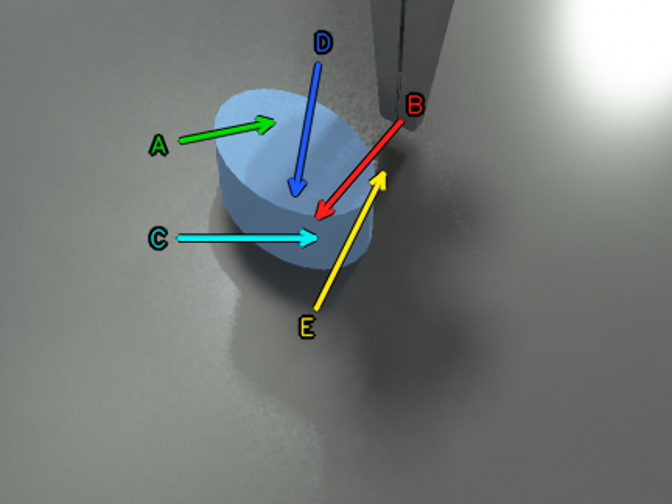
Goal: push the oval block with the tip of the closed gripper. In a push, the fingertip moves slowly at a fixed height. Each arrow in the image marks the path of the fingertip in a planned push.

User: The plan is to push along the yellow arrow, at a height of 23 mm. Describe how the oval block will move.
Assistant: It slides, and turns counterclockwise by about 40° (seen from above).
